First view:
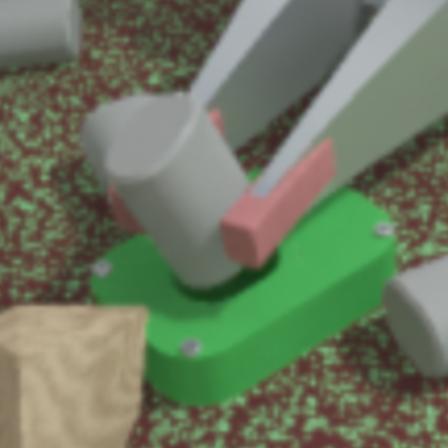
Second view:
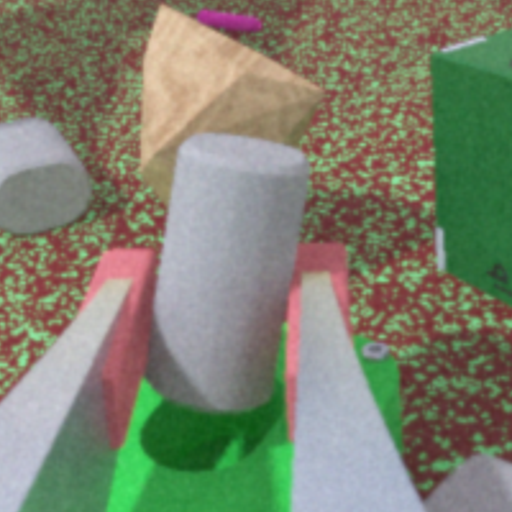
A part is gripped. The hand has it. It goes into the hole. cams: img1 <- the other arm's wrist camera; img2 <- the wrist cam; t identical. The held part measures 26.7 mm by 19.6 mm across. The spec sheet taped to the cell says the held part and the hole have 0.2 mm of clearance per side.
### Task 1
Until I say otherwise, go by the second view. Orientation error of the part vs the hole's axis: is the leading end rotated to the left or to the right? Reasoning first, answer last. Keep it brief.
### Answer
Leading end at (208,381)
30 mm back along its center line: (239,192)
If it were straight, that would be at (186,205)
The difference has a component of 55.8 px to the right
At about 6.76 px/mm, that's 55.8 / 6.76 = 8.3 mm
Its top leans asin(8.3 / 30) = 16° that way, so its leading end points to the left
=> Left
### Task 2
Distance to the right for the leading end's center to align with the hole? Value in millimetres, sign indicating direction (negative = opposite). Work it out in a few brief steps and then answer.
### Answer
Leading end at (208,381), hole at (214,414)
Gap along the axis ≈ 6.4 mm
Pushed straight in, it lands at (213,415)
Its miss has a component of 1.2 px to the left
Scale that way ≈ 6.39 px/mm
Offset = 1.2 / 6.39 = 0.2 mm
=> 0.2
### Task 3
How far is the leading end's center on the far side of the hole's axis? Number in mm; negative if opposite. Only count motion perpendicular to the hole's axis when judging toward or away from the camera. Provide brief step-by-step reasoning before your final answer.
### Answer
The second view: leading end at (208,381), hole at (214,414)
The first view: leading end at (224,245), hole at (226,266)
Let g be the gap along the axis, d the offset away from the second view's camera, and s the offset to the right in the second view
s ≈ -0.2 mm
In the second view it looks 5.1 mm out along the axis: 0.81 g + 0.58 d = 5.1
In the first view it looks 4.9 mm out along the axis: 0.77 g - 0.57 d + 0.3 s = 4.9
Solving: g = 6.4 mm, d = -0.1 mm
=> -0.1
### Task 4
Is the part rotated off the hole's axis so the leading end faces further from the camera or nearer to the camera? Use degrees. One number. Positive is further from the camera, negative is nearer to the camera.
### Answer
-12
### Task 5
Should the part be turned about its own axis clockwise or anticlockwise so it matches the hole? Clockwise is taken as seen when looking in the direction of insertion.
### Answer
Clockwise
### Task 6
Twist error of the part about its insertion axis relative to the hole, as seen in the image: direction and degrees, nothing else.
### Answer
counterclockwise 21°
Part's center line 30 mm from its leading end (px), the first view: (164,155)
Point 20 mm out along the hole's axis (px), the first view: (216,198)
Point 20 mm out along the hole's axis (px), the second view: (200,303)
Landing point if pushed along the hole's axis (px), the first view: (227,266)
